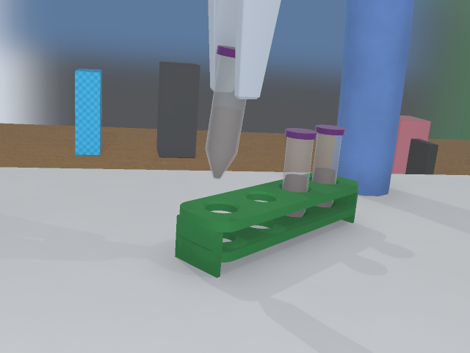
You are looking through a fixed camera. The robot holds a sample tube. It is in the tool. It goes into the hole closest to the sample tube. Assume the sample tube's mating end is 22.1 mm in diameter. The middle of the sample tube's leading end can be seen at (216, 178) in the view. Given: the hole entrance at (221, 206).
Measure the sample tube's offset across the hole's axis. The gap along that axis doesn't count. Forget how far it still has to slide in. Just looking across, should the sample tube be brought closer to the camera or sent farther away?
farther away

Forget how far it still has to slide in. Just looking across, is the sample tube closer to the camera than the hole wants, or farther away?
closer

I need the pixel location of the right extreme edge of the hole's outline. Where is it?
(238, 207)

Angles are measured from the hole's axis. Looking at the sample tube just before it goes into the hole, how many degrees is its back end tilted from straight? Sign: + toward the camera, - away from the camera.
+3°

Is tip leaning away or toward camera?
away

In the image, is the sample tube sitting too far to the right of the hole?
No

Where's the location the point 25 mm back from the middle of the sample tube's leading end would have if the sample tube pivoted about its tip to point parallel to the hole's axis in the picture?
(219, 143)

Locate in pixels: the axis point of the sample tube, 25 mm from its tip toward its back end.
(222, 144)

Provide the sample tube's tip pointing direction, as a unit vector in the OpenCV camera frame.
[-0.16, 0.94, 0.30]

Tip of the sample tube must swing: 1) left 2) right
2

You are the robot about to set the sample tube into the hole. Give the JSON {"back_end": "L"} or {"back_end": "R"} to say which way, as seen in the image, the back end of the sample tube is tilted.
{"back_end": "R"}

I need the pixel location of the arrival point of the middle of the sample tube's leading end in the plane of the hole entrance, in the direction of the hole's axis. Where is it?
(214, 209)
